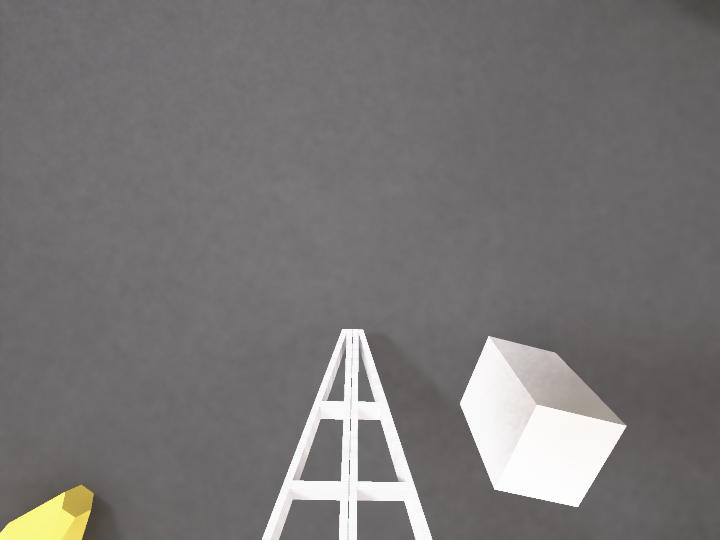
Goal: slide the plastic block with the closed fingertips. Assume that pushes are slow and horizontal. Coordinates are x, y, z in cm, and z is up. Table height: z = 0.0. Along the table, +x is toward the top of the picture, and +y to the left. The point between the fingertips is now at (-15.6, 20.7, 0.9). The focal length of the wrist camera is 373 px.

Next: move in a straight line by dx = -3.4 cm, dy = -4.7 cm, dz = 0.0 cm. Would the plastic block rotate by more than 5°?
Yes
